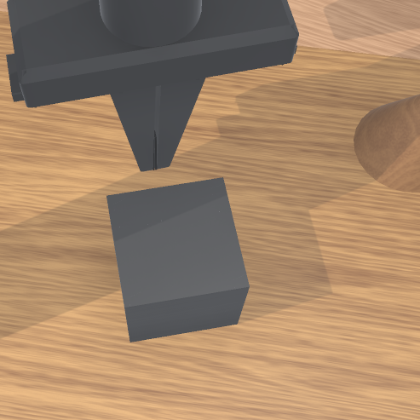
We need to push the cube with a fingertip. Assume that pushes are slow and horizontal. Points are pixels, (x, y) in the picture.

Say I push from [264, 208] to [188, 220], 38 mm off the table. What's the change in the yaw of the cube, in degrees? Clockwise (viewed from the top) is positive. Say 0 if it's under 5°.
-24
